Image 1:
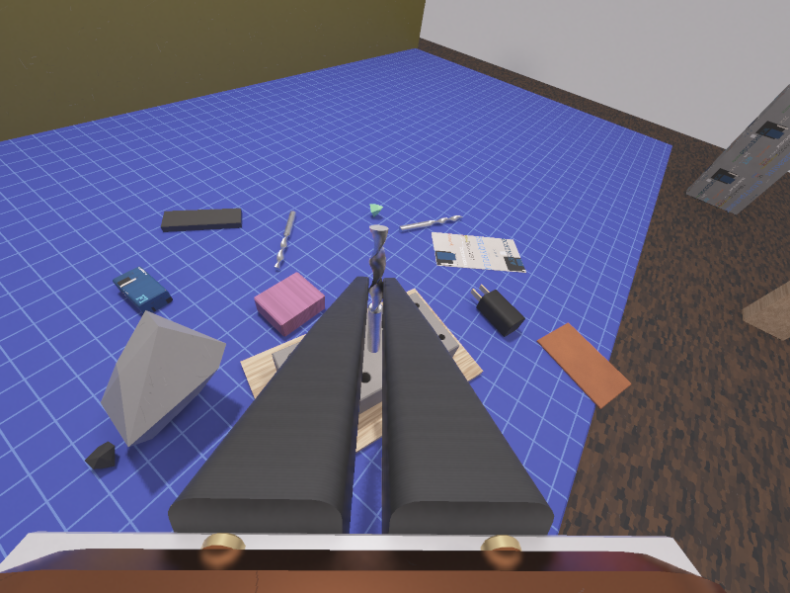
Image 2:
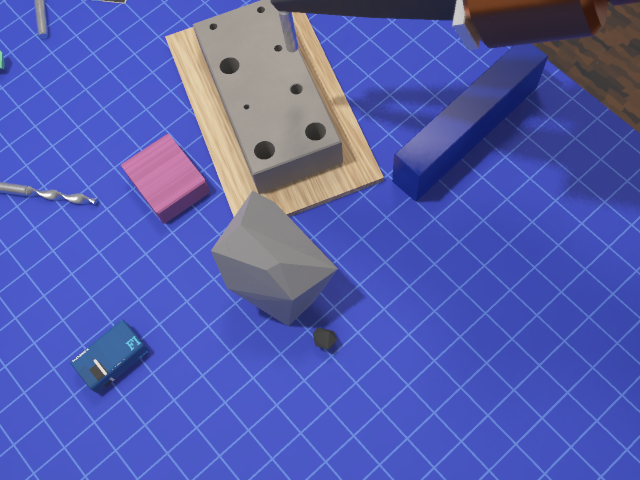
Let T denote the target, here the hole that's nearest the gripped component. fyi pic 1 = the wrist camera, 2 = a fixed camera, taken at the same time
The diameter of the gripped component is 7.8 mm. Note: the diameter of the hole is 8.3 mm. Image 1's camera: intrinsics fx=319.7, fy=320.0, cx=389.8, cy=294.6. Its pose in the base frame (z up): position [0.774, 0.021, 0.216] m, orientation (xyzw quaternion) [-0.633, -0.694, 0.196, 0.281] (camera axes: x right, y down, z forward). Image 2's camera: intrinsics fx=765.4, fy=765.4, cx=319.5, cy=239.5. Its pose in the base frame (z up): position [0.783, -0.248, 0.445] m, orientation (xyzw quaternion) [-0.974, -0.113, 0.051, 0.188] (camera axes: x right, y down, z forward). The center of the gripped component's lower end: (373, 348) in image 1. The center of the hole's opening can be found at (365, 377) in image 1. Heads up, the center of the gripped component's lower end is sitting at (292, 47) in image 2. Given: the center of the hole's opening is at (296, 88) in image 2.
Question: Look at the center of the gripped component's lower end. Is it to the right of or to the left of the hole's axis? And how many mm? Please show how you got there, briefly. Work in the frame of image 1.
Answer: Lower end at (373, 348), hole at (365, 377)
Gap along the axis ≈ 44.3 mm
Pushed straight in, it lands at (367, 378)
Its miss has a component of 2.5 px to the right
Scale that way ≈ 1.38 px/mm
Offset = 2.5 / 1.38 = 1.8 mm
Answer: right, 1.8 mm
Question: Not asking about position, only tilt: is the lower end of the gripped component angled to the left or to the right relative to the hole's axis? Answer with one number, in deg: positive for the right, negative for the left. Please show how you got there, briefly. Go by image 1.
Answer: Lower end at (373, 348)
50 mm back along its center line: (375, 296)
If it were straight, that would be at (383, 298)
The difference has a component of 7.9 px to the left
At about 2.0 px/mm, that's 7.9 / 2.0 = 4.0 mm
Its tail end leans asin(4.0 / 50) = 5° that way, so its lower end points to the right
Answer: 5
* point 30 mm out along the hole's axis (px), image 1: (368, 357)
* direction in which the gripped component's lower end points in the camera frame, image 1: [-0.06, 0.64, 0.77]
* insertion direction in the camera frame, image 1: [-0.14, 0.63, 0.77]
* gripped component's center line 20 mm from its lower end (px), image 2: (288, 29)
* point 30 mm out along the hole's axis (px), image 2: (292, 63)
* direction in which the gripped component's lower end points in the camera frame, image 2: [0.08, 0.31, 0.95]
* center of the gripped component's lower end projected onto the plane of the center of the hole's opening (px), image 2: (298, 86)
